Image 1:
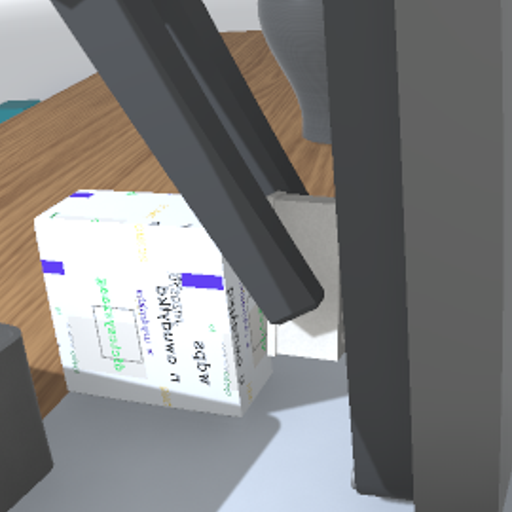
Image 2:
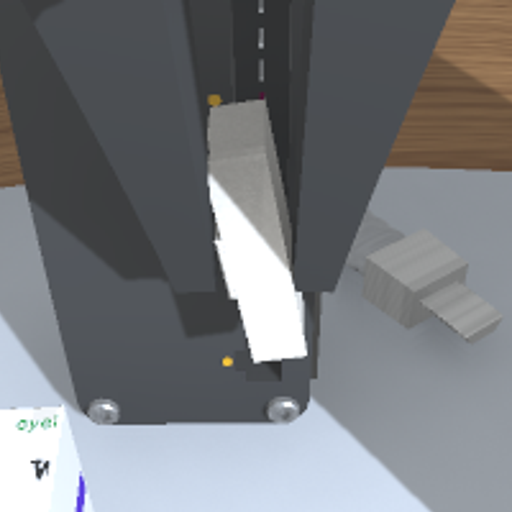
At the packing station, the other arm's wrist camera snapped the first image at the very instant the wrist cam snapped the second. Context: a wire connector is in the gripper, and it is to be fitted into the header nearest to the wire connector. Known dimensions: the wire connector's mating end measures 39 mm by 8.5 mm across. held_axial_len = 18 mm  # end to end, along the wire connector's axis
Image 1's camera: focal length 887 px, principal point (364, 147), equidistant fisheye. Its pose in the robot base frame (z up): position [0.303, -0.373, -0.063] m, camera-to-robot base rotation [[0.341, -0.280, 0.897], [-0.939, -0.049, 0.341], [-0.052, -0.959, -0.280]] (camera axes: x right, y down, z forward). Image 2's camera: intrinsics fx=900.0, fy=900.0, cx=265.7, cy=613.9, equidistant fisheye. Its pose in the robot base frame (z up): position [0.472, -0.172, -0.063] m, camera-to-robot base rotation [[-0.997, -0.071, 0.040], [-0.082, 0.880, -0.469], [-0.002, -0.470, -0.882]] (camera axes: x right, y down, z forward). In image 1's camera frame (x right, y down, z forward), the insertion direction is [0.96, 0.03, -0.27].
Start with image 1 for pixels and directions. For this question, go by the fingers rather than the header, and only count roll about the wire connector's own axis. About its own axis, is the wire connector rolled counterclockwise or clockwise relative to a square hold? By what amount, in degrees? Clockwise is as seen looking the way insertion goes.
counterclockwise, 9.7°
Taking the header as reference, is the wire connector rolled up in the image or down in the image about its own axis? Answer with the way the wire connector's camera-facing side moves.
up
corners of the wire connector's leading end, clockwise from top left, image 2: (210, 106), (265, 98), (302, 284), (255, 290)
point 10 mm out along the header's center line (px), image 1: (308, 207)
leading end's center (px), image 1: (344, 280)
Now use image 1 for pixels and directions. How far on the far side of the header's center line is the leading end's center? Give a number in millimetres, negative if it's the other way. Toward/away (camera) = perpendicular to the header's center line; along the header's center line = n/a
7.8
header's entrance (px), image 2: (261, 99)
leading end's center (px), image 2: (259, 200)
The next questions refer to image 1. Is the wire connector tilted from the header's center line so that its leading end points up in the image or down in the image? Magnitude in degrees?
down, 1.2°
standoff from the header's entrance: 2.5 mm
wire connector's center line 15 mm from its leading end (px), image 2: (259, 254)
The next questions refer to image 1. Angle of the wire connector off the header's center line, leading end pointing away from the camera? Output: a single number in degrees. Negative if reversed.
0.7
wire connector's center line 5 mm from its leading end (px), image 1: (324, 278)
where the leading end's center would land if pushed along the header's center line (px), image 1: (353, 281)
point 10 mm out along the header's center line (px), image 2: (261, 130)
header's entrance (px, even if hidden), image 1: (349, 209)
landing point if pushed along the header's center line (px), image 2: (260, 192)
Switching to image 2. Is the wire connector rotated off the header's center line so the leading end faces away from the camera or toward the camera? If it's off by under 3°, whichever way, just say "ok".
ok
